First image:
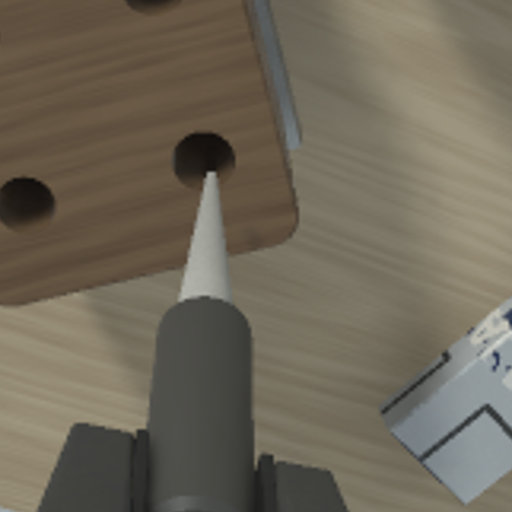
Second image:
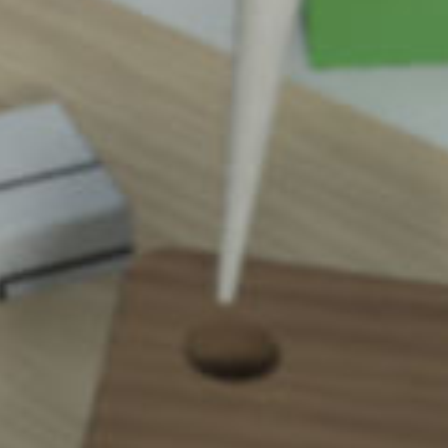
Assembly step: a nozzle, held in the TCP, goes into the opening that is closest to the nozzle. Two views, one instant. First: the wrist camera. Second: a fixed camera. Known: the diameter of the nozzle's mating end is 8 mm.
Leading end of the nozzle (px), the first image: x=211, y=175
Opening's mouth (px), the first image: x=203, y=161
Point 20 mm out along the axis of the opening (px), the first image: x=202, y=208
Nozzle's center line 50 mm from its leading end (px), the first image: x=204, y=335
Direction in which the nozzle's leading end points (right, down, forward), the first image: [0.03, -0.57, 0.82]
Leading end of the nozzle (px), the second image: x=225, y=297
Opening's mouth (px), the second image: x=231, y=351
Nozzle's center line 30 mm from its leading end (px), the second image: x=260, y=47
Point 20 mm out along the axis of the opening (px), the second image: x=249, y=195
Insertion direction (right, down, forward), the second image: [-0.07, 0.78, 0.62]
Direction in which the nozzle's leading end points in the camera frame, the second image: [-0.10, 0.79, 0.60]
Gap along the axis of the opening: 6.8 mm
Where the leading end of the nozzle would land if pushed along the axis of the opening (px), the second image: x=219, y=348
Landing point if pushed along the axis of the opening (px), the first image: x=211, y=160
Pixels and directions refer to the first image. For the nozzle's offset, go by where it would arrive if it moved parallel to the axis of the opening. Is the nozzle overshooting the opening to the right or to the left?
right
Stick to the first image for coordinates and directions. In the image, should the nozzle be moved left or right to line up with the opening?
Left
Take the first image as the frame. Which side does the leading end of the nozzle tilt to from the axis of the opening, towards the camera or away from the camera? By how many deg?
Towards, 2°
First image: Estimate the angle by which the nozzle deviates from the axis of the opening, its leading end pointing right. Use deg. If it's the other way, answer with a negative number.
1
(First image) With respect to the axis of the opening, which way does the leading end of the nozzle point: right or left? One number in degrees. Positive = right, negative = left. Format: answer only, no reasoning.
1
